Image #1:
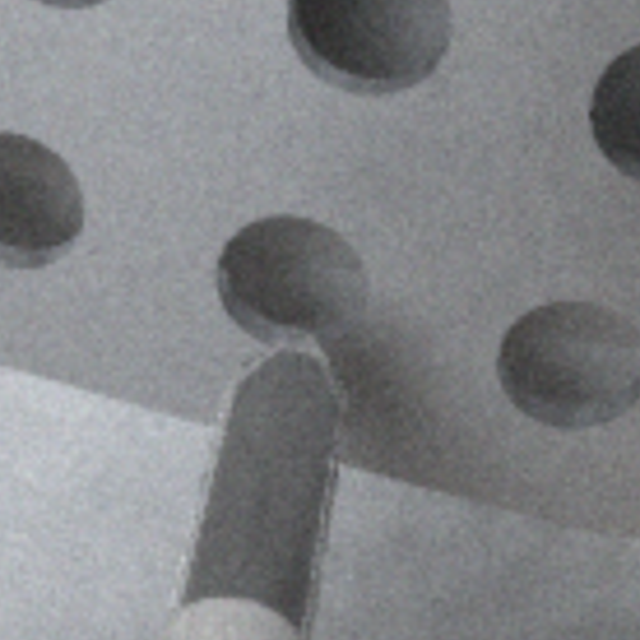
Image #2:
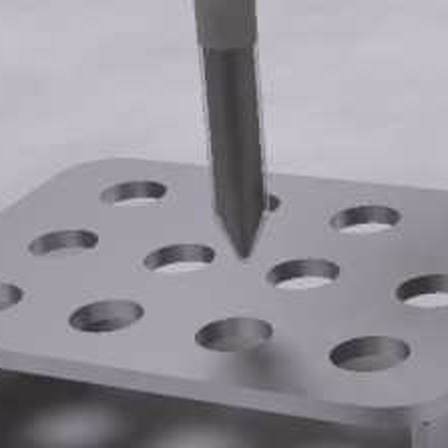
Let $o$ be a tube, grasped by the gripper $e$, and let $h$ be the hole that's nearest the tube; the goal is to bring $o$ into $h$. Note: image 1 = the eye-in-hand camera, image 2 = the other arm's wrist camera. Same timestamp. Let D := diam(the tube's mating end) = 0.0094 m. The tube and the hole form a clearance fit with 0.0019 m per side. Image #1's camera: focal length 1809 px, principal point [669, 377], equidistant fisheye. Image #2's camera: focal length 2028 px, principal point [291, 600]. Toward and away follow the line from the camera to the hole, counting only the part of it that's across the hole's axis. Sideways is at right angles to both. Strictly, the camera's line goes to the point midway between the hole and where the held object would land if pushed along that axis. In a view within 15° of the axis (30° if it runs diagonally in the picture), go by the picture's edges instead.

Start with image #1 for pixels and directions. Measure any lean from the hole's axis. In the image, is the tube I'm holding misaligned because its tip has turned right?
No
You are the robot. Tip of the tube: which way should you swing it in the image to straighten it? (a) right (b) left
a
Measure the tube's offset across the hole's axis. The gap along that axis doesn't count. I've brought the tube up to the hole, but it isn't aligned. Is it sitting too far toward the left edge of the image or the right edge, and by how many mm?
The right edge, 2 mm
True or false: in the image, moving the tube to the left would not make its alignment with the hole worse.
True
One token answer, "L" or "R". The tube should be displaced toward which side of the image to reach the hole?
L
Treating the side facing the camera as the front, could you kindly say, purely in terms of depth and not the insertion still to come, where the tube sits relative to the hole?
In front of it
